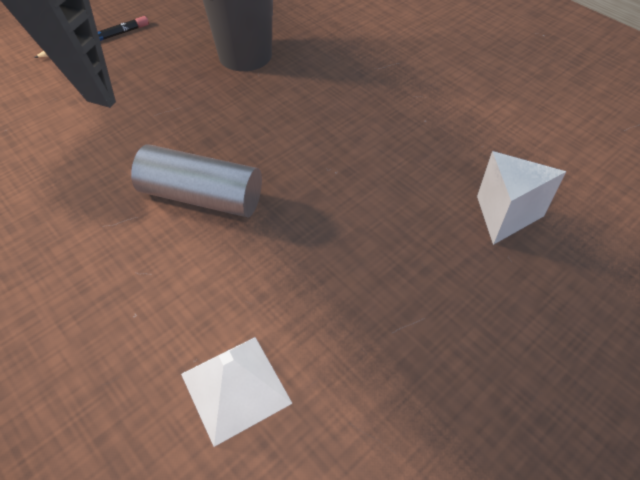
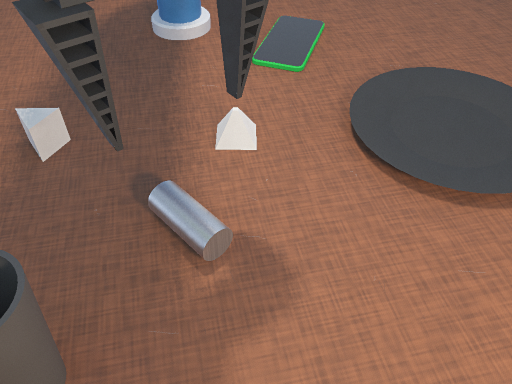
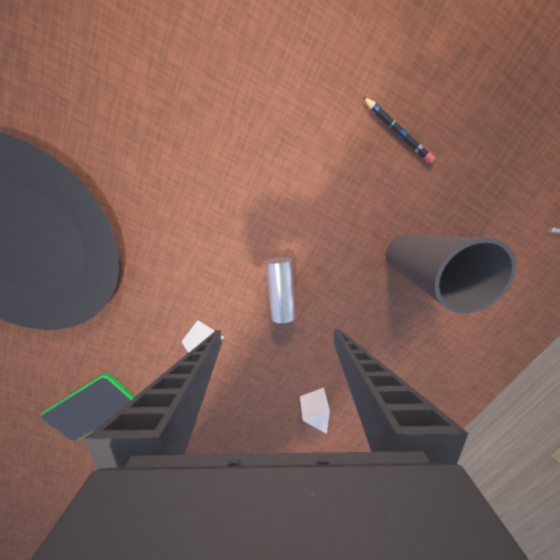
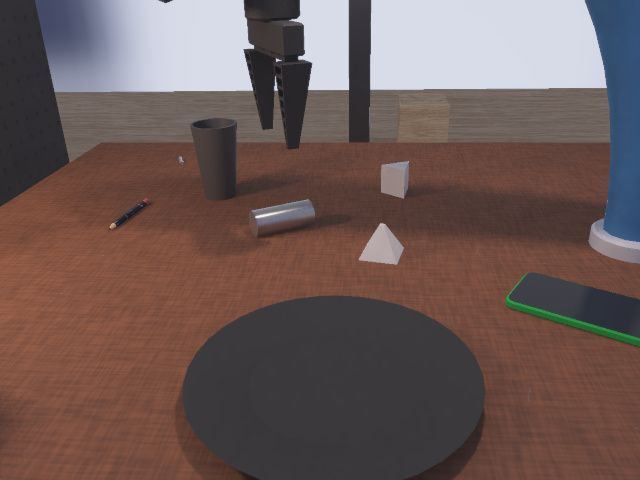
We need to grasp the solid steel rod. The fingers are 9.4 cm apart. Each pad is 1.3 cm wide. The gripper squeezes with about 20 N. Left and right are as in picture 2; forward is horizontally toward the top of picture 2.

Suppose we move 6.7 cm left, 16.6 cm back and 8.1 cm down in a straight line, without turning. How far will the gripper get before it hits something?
About 9.4 cm
